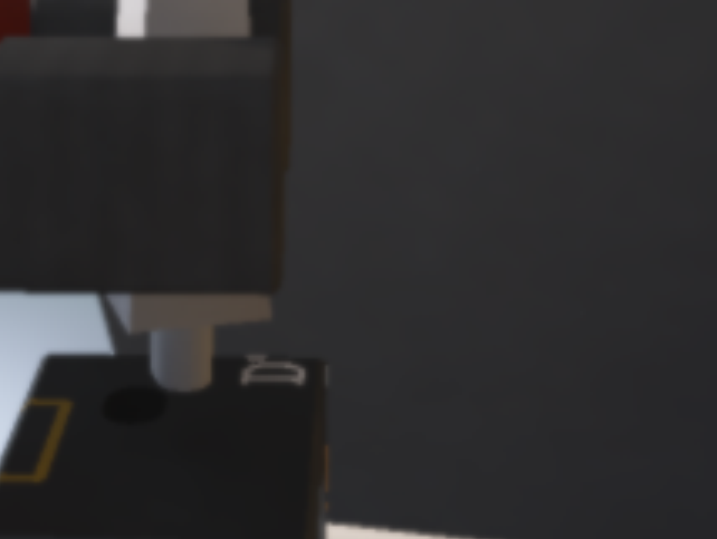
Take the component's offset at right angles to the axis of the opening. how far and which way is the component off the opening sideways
3 mm right
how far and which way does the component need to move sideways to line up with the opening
3 mm left
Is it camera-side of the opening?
Yes.
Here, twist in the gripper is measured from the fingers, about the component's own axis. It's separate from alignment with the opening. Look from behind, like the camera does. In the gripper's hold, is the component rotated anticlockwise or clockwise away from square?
It's rotated anticlockwise by 18.9 degrees.
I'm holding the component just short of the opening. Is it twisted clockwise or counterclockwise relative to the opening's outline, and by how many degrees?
Counterclockwise, 20.3 degrees.
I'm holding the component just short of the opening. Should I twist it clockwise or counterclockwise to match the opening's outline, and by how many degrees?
Clockwise, 20.3 degrees.
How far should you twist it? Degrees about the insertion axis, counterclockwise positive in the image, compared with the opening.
-20.3
